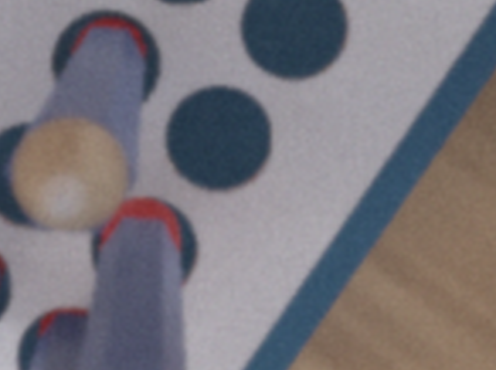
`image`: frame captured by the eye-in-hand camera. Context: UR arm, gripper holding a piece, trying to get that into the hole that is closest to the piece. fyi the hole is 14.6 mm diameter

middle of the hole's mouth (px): (144, 250)
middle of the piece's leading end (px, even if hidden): (141, 233)
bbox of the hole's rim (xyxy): [89, 196, 198, 303]
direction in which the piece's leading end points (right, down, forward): [-0.03, -0.13, 0.99]
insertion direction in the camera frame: [-0.03, -0.13, 0.99]
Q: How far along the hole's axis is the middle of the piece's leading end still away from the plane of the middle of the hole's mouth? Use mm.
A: Can't tell exactly when looking along the axis: probably 0 to 23 mm. A side view would settle it.
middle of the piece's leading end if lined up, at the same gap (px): (144, 254)
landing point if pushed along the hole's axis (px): (141, 228)
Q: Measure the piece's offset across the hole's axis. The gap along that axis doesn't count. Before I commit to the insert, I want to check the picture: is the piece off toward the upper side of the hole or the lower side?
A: It's off toward the upper side in the picture.
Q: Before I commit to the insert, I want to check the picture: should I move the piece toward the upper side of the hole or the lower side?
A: Move it toward the lower side in the picture.
